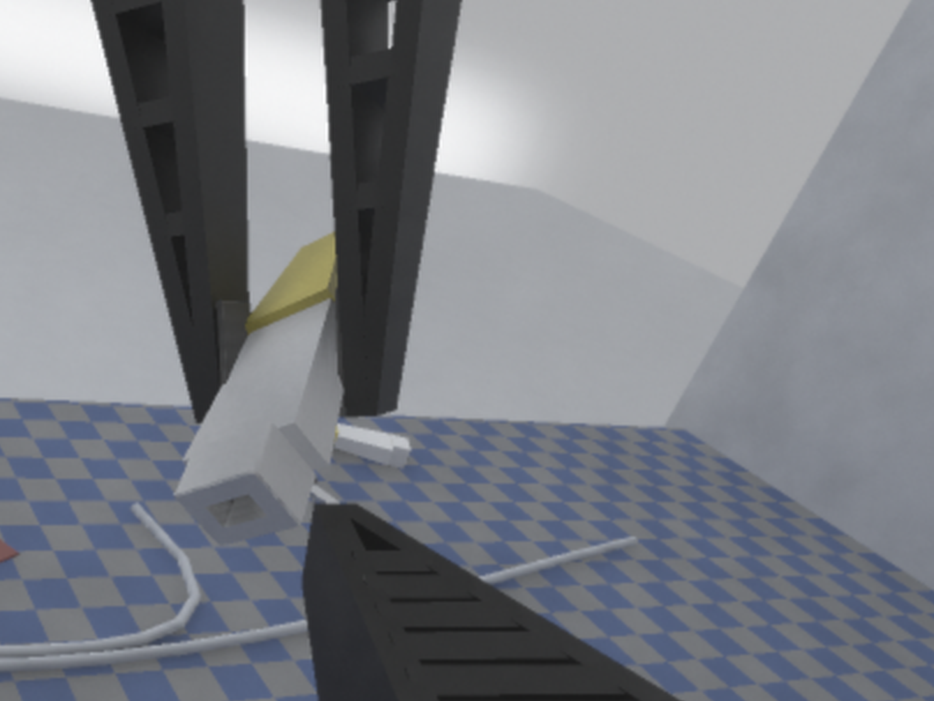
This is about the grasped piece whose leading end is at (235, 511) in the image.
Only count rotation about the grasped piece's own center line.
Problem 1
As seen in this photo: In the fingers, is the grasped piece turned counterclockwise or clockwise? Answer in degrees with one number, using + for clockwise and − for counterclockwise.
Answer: -20
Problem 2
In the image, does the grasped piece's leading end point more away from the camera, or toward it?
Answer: Toward
